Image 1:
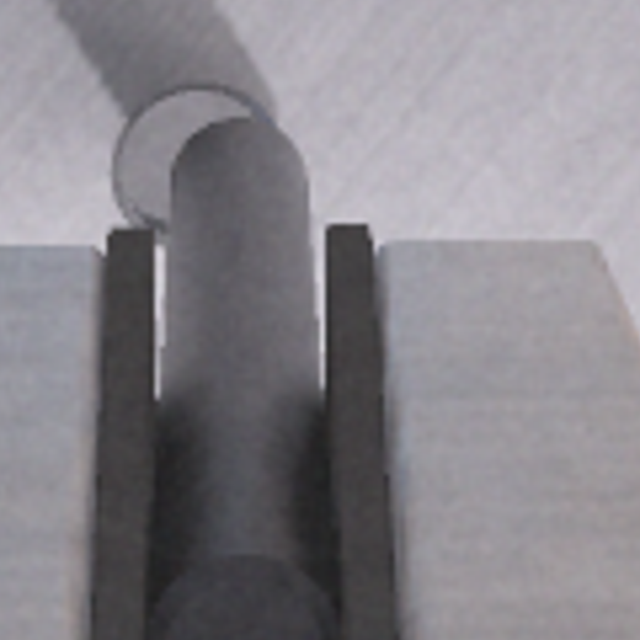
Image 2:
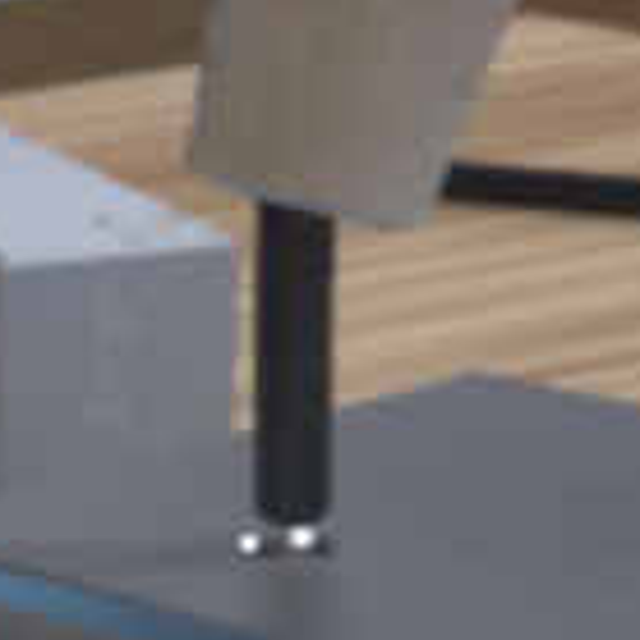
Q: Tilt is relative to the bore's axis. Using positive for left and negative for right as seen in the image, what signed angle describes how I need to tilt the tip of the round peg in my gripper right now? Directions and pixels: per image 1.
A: 10.8°

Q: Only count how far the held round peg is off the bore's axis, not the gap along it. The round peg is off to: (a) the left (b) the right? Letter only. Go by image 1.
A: b
